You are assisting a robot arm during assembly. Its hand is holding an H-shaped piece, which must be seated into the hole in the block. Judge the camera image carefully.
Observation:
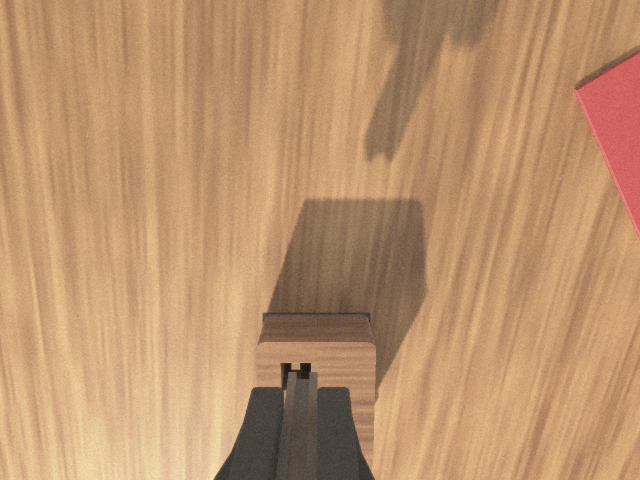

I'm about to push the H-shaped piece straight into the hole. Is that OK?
Not yet. Move the H-shaped piece 2.3 mm left and 3.9 mm farther from the camera. Then slide it straight in.

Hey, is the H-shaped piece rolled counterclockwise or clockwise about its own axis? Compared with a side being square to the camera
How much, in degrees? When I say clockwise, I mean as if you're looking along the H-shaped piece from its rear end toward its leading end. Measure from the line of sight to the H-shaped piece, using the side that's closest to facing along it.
counterclockwise, 4°
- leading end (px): (303, 384)
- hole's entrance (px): (296, 376)
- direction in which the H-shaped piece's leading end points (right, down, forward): [0.00, -0.24, 0.97]
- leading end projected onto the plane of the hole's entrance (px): (304, 366)
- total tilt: 2°
